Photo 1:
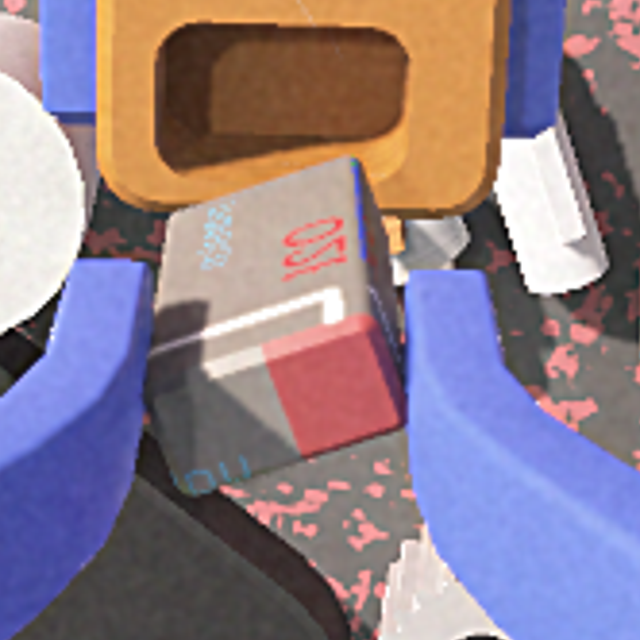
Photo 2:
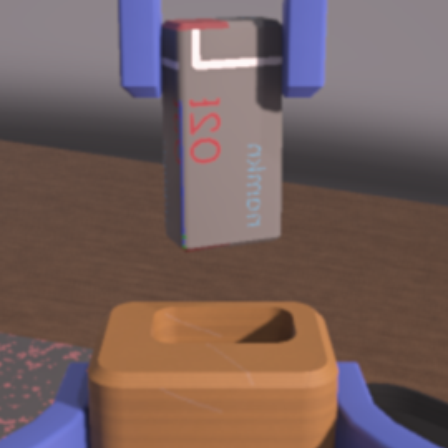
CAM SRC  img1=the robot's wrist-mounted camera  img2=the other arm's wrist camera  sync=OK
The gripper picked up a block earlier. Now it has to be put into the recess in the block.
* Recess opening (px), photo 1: (282, 104)
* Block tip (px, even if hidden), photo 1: (278, 229)
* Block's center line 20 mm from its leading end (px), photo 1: (277, 322)
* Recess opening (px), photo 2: (223, 324)
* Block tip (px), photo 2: (222, 239)
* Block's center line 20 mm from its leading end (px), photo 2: (222, 119)
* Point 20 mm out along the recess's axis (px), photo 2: (223, 205)
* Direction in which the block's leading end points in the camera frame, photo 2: [0.01, 0.95, 0.30]
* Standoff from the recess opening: 12.0 mm
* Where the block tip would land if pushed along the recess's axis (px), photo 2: (222, 306)
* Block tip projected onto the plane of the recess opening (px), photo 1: (280, 182)
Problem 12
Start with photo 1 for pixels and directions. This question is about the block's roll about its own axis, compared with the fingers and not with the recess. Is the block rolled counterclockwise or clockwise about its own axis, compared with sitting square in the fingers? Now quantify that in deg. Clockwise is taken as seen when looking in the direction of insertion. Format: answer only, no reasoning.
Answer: 21.0° counterclockwise
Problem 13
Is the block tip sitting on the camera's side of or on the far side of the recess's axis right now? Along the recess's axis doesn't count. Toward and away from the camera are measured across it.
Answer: Far side
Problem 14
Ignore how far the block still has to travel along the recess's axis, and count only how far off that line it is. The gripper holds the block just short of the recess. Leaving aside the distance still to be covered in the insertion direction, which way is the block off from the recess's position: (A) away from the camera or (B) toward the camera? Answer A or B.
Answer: A
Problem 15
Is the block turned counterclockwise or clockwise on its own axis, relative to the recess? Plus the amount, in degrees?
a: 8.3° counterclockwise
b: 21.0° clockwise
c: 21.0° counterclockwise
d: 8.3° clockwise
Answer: c
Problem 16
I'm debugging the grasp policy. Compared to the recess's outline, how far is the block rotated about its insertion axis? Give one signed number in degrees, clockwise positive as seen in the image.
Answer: -21.0°
